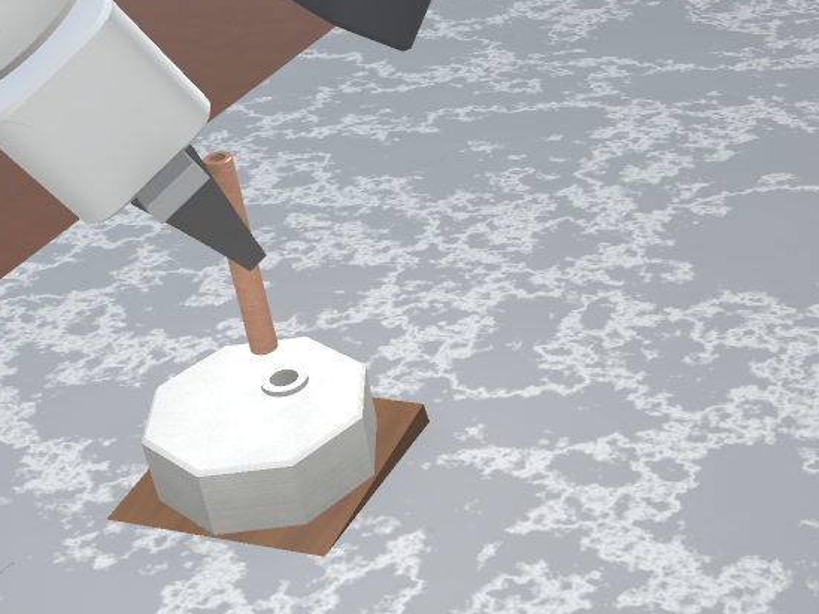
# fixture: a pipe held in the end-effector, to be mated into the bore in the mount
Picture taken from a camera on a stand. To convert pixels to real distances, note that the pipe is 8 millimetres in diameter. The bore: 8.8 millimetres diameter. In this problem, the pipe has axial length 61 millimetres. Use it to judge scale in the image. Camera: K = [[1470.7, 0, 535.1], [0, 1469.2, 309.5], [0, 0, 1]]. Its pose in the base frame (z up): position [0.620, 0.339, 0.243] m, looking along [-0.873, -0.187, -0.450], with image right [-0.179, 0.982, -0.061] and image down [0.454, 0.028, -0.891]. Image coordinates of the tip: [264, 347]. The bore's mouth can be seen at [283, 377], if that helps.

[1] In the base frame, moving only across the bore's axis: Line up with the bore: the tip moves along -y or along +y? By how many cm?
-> 0.1 cm -y
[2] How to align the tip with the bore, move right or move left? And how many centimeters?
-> 0.3 cm right
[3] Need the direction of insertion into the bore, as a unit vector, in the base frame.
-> [-0.11, 0.02, -0.99]
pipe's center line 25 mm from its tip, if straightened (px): [246, 274]
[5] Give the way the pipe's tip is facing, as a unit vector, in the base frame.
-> [-0.11, 0.03, -0.99]
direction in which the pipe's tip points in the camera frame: [0.11, 0.84, 0.54]
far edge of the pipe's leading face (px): [262, 340]
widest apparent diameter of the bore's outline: 29 px
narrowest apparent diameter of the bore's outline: 16 px
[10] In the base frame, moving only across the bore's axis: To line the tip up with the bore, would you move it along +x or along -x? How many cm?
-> 1.0 cm -x
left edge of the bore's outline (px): [269, 381]
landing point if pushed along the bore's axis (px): [276, 398]
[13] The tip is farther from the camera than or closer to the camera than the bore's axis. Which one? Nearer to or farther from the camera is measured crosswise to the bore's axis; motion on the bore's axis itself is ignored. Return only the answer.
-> closer
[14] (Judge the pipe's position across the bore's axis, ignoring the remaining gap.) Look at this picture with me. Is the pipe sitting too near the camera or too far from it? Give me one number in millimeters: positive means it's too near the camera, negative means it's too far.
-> +10 mm
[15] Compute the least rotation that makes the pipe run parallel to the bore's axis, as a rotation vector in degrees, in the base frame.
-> [0, 0, 0]
